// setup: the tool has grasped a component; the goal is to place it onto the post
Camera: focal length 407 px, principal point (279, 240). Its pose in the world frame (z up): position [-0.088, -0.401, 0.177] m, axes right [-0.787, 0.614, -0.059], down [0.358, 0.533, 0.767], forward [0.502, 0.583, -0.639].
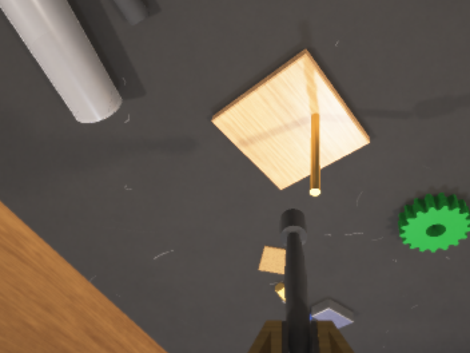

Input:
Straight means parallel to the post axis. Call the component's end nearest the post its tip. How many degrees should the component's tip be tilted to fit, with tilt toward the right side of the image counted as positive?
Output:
3.7°

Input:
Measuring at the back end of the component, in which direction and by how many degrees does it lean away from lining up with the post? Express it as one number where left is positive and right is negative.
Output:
-3.7°

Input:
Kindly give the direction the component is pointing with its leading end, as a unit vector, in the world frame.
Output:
[0.21, 0.18, -0.96]

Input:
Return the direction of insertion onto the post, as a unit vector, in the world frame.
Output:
[0.00, 0.00, -1.00]

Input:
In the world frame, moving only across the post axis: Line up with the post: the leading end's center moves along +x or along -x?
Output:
-x

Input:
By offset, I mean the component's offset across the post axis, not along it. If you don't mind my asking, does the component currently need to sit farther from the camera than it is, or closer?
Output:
farther

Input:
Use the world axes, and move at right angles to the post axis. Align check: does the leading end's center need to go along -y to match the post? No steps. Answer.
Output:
no

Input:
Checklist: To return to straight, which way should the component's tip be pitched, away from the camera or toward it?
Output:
The tip should be pitched 15.9° toward the camera.

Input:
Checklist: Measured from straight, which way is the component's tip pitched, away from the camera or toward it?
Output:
The tip is pitched 15.9° away from the camera.

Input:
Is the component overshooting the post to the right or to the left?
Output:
left

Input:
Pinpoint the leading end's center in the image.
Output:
(292, 219)

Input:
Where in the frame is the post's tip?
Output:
(315, 192)

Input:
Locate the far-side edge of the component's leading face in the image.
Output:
(292, 230)

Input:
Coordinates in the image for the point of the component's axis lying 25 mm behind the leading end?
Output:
(294, 252)

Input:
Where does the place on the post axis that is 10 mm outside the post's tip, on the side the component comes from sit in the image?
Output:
(314, 206)

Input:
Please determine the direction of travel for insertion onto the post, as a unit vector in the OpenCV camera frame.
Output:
[0.06, -0.77, 0.64]

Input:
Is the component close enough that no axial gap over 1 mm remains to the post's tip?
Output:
no

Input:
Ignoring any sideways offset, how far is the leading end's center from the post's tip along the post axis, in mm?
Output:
22 mm

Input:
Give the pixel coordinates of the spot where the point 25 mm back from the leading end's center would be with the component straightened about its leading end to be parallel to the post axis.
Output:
(290, 264)

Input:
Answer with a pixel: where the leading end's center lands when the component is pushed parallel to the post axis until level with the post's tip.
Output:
(294, 185)
